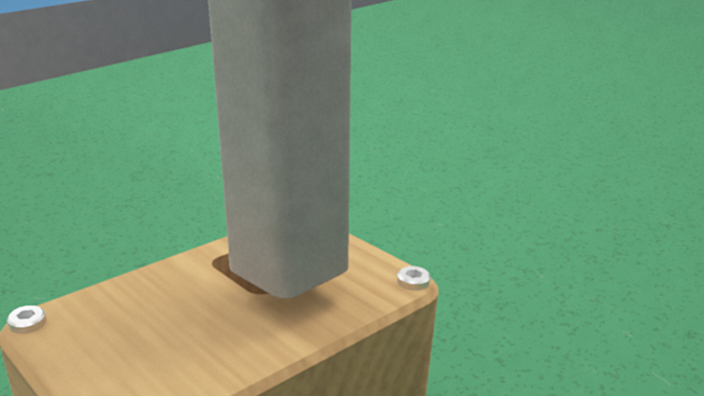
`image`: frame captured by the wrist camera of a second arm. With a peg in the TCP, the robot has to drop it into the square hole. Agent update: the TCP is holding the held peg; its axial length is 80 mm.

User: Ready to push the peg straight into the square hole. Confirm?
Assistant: Not yet. Shift the peg 4.1 mm left and 11.6 mm away from the camera. Then push it straight in.
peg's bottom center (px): [289, 270]
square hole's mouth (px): [266, 264]
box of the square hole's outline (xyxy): [205, 235, 329, 298]
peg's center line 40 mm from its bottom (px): [280, 36]
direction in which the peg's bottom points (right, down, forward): [0.03, 0.88, 0.47]
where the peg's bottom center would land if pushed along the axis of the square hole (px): [289, 296]
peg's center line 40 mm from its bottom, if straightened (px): [287, 37]
